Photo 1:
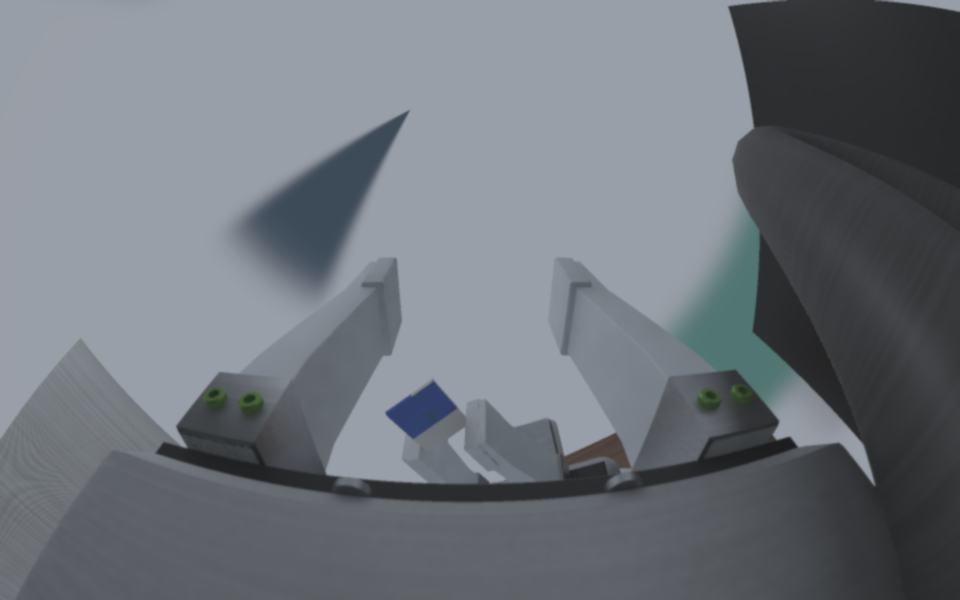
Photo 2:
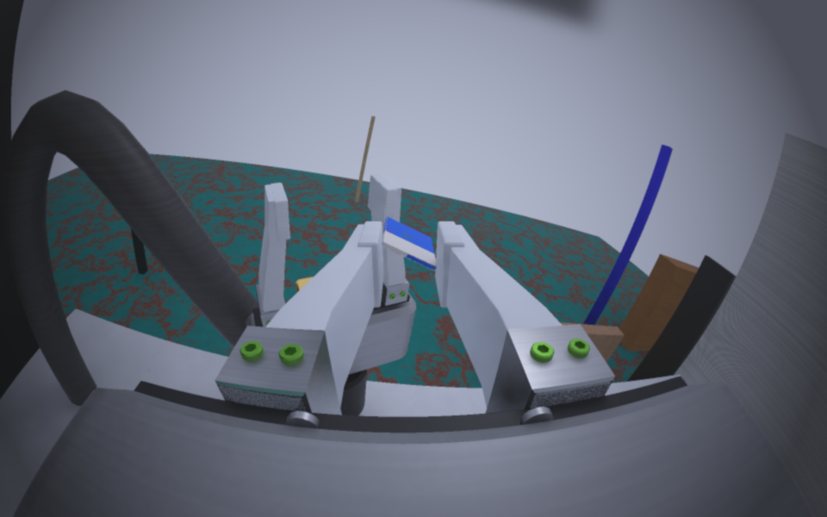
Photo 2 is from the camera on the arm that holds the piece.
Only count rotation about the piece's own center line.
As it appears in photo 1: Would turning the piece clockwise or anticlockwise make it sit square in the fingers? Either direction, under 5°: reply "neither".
Clockwise
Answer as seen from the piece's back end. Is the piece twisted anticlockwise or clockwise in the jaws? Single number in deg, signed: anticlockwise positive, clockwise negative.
-27
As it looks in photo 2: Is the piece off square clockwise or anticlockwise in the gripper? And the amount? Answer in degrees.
27° clockwise
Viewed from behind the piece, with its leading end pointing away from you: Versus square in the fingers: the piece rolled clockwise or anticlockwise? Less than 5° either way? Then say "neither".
Clockwise
